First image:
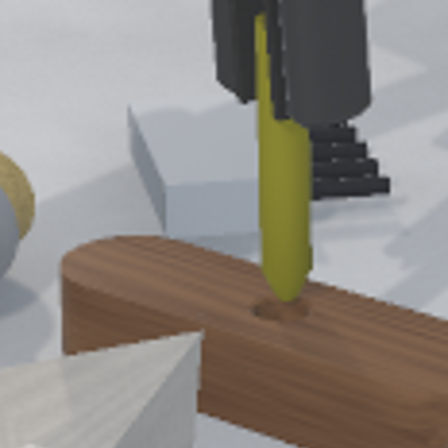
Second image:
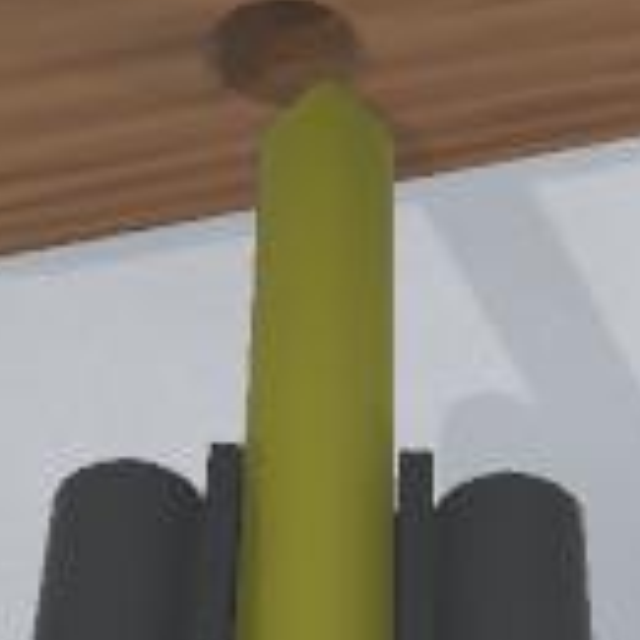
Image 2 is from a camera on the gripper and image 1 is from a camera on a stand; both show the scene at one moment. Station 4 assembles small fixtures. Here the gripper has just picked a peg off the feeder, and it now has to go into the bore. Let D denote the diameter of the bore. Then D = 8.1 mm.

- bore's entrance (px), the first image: (281, 308)
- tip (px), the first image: (286, 297)
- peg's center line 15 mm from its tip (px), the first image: (284, 195)
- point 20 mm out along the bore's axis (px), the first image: (278, 171)
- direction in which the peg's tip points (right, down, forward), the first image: [0.03, 0.98, 0.19]
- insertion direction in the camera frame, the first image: [0.03, 0.98, 0.20]
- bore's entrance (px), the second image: (285, 59)
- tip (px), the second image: (328, 99)
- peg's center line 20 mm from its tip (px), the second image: (321, 373)
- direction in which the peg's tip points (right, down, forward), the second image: [0.00, -0.72, 0.70]
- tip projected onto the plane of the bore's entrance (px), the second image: (328, 97)
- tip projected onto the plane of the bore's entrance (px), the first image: (287, 298)
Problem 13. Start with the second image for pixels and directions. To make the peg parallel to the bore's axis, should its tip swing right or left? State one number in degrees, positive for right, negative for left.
0
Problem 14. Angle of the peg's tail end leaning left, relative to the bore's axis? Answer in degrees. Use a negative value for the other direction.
0
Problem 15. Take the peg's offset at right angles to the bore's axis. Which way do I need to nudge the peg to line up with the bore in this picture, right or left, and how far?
Left, 2.5 mm
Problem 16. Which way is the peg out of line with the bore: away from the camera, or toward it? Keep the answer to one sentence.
It is out of line away from the camera.
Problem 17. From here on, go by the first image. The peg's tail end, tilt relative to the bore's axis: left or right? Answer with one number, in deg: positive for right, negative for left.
0
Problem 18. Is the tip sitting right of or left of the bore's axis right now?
right
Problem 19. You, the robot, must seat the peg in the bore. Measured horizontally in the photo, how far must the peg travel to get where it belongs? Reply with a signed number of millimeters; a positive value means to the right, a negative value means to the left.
-0.8 mm
